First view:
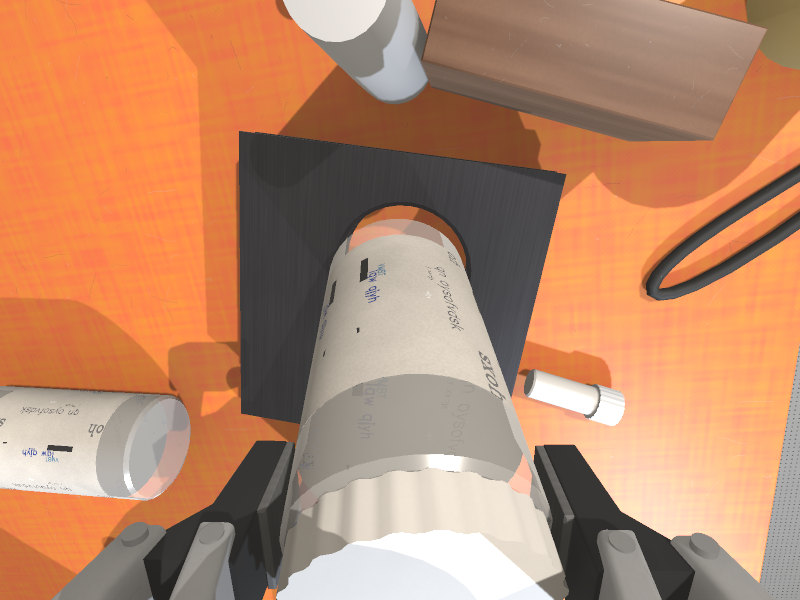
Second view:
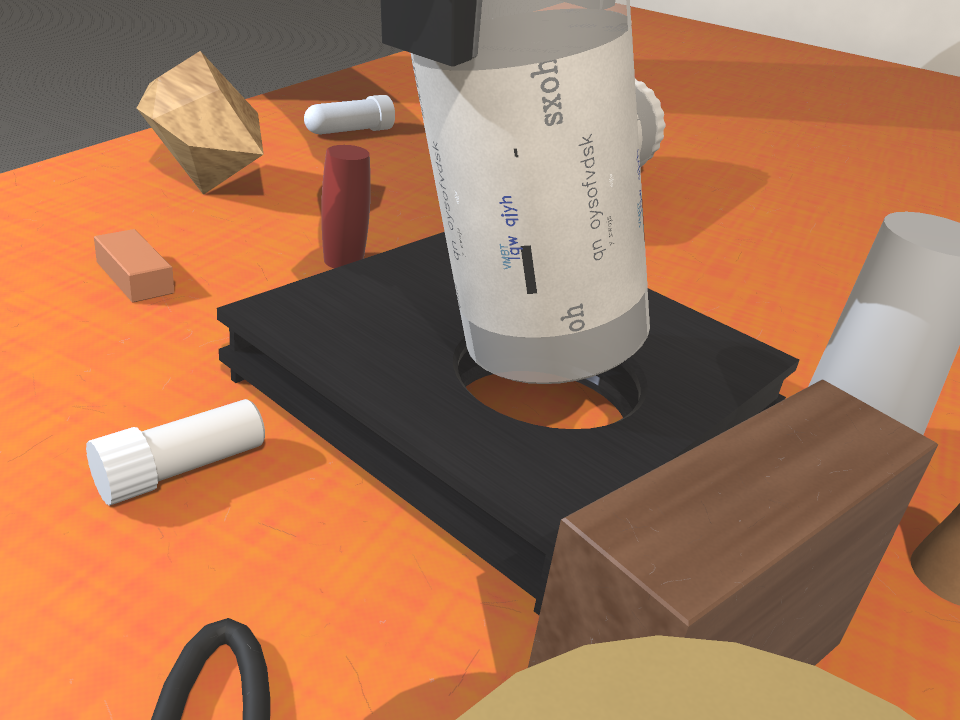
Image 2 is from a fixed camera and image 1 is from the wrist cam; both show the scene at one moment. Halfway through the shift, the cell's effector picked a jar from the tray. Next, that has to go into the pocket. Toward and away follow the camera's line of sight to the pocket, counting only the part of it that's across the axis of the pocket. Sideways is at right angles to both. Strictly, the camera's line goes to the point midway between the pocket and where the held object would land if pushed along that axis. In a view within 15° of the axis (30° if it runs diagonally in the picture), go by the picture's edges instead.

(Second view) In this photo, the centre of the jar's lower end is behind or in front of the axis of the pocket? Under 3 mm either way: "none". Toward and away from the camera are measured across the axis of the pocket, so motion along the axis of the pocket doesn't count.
none
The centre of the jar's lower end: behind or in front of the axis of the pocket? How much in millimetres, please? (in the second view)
Behind, 0.7 mm
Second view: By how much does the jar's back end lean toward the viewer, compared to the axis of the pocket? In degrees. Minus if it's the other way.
3
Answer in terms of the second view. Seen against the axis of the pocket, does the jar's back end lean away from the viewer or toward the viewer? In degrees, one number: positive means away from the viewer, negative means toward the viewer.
-3
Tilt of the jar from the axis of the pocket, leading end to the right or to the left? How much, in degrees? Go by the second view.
Right, 15°
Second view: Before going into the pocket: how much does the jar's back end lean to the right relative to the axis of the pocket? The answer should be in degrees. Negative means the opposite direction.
-15
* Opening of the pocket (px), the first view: (401, 271)
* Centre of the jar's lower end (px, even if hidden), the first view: (396, 280)
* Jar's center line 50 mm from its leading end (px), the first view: (401, 347)
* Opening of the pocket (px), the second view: (550, 369)
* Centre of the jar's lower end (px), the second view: (557, 334)
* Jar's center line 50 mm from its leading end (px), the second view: (540, 198)
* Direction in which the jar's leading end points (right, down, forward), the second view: [0.15, 0.84, 0.52]
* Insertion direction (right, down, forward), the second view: [-0.12, 0.84, 0.53]
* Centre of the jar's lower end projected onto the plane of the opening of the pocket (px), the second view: (551, 368)
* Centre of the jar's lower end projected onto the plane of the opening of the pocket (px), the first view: (400, 271)
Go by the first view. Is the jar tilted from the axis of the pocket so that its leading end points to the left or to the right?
Left
